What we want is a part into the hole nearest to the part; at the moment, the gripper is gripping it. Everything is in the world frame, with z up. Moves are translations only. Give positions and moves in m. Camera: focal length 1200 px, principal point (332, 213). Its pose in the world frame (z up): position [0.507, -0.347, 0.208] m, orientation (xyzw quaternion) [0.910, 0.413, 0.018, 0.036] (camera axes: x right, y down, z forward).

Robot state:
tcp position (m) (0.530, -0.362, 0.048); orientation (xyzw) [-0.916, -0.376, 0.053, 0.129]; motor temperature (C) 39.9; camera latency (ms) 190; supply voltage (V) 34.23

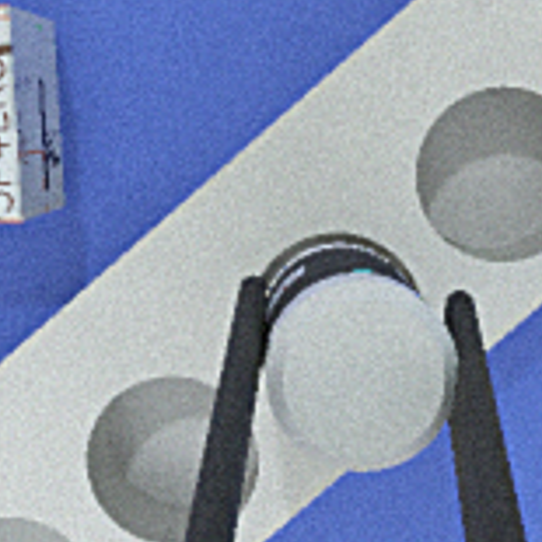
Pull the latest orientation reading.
[-0.916, -0.376, 0.053, 0.129]

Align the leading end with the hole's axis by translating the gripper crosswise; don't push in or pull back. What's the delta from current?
(0.001, -0.001, 0.000)
